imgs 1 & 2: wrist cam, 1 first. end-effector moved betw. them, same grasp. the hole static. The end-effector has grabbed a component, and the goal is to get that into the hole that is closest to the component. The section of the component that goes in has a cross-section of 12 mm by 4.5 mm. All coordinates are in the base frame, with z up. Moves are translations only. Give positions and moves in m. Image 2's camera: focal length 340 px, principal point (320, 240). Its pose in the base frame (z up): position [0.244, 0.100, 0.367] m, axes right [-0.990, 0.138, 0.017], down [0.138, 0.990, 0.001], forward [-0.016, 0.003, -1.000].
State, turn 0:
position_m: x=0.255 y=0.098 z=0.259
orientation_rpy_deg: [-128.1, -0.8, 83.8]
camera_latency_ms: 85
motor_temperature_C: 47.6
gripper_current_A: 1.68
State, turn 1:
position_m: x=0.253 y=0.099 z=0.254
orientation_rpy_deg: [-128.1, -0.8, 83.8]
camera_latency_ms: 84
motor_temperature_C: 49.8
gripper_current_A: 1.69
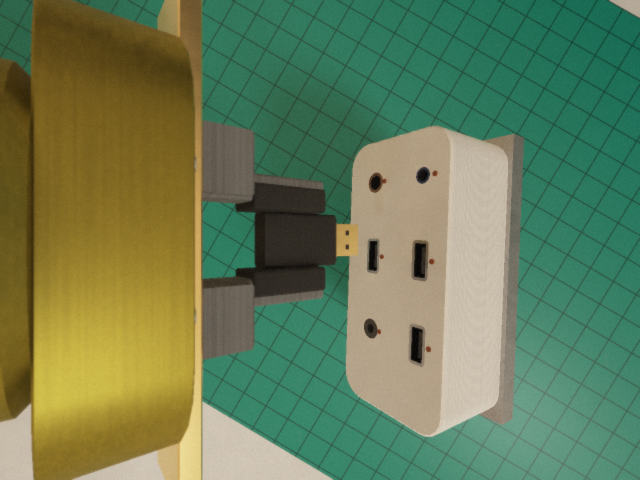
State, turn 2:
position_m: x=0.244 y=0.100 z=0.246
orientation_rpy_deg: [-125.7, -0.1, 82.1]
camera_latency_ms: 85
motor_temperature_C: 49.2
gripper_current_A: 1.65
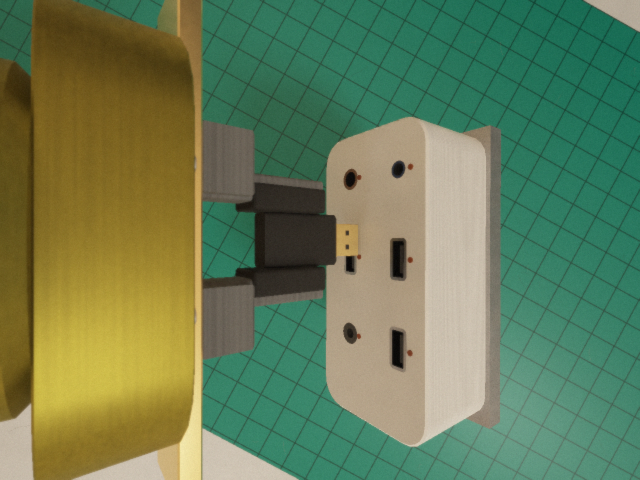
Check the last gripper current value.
1.65 A
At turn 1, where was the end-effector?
x=0.253 y=0.099 z=0.254
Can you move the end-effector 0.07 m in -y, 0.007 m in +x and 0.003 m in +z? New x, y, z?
x=0.251 y=0.030 z=0.249
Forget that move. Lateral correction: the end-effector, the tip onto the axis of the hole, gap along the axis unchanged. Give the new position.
x=0.247 y=0.106 z=0.243
